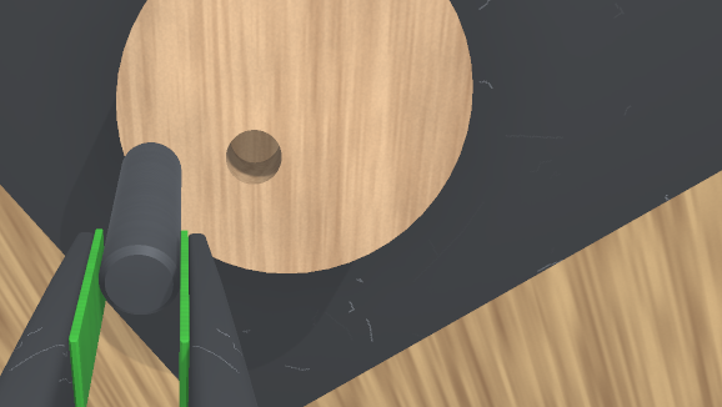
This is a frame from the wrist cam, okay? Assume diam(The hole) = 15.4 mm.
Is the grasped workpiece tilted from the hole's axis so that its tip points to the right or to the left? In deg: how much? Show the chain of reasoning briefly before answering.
Tip at (151, 169)
50 mm back along its center line: (140, 270)
If it were straight, that would be at (109, 244)
The difference has a component of 37.1 px to the right
At about 5.37 px/mm, that's 37.1 / 5.37 = 6.9 mm
Its tail end leans asin(6.9 / 50) = 8° that way, so its tip points to the left
So: 8° left
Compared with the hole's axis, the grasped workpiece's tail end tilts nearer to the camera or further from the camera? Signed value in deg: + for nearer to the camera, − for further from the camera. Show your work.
Tip at (151, 169)
50 mm back along its center line: (140, 270)
If it were straight, that would be at (109, 244)
The difference has a component of 16.3 px further from the camera
At about 4.82 px/mm, that's 16.3 / 4.82 = 3.4 mm
Its tail end leans asin(3.4 / 50) = 4° that way, so its tip points nearer to the camera
So: -4
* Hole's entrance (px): (253, 157)
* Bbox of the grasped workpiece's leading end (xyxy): [127, 145, 176, 191]
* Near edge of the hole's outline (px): (262, 131)
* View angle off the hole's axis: 15°
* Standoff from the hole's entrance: 20.6 mm
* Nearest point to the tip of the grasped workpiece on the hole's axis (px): (251, 179)
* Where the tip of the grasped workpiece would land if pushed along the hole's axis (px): (163, 148)
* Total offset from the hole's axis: 25.3 mm
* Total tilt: 9°
